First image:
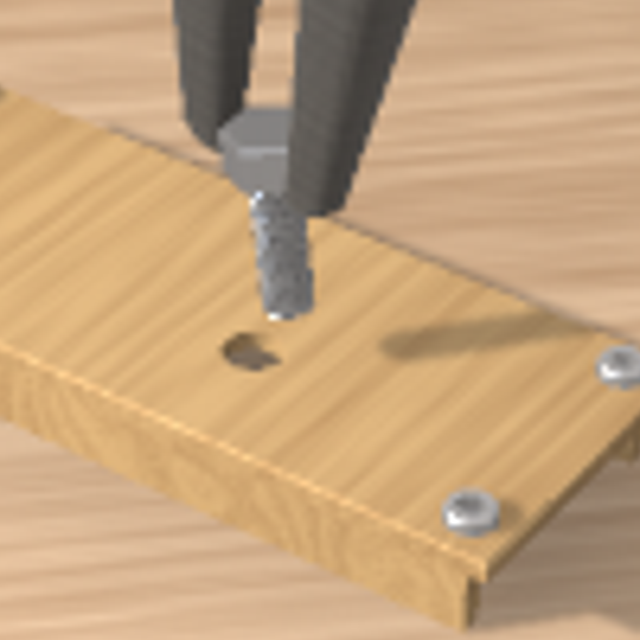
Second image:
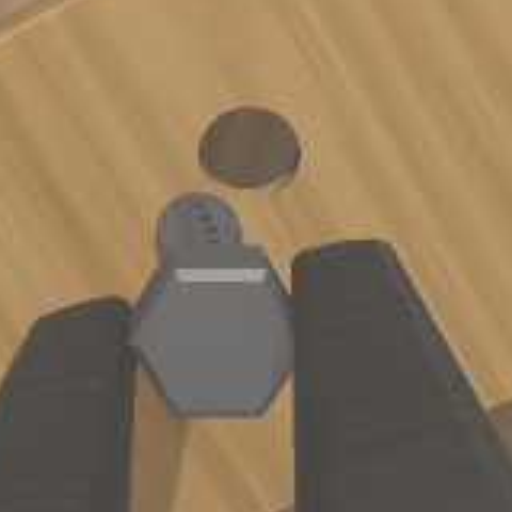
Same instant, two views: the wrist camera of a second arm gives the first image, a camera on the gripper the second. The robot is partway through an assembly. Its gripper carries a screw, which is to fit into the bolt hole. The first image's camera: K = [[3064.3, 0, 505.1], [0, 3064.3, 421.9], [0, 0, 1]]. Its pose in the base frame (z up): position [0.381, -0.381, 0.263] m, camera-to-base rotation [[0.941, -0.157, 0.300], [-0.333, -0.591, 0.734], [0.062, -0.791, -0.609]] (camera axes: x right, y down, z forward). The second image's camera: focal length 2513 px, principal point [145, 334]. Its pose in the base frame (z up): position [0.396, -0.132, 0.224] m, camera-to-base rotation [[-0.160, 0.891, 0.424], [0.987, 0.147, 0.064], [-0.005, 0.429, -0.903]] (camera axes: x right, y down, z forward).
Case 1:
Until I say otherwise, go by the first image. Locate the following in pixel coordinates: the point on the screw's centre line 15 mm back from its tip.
[275, 191]
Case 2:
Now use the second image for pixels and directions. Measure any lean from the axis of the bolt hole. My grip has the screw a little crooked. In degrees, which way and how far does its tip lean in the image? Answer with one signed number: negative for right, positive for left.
3°
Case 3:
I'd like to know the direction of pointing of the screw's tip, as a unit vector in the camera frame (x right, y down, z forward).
[-0.04, -0.33, 0.94]
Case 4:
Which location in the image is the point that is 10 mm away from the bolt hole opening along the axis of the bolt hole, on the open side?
[253, 209]
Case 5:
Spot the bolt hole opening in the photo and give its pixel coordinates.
[249, 154]
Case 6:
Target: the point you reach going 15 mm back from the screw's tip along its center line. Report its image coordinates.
[211, 302]
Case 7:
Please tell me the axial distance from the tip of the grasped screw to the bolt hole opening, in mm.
8.0
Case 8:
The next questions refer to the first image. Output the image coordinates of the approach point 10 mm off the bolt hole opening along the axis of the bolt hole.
[254, 277]
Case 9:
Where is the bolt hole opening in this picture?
[253, 350]
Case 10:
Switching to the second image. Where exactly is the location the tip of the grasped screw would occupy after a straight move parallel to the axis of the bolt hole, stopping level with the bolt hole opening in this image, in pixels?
[196, 187]
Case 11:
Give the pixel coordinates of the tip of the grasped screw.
[197, 231]
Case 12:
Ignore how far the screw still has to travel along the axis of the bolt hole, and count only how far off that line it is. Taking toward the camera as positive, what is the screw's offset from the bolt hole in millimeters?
-2.2 mm
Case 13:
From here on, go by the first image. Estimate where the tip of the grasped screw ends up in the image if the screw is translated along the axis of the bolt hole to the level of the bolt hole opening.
[287, 363]
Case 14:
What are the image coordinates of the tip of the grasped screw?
[288, 304]
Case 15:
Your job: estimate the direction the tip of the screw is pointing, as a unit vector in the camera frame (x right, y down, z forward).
[0.05, 0.78, 0.62]
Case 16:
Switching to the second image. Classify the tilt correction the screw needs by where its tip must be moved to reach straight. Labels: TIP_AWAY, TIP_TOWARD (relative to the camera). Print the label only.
TIP_TOWARD
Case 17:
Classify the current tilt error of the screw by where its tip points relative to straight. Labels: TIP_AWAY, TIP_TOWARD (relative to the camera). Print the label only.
TIP_AWAY
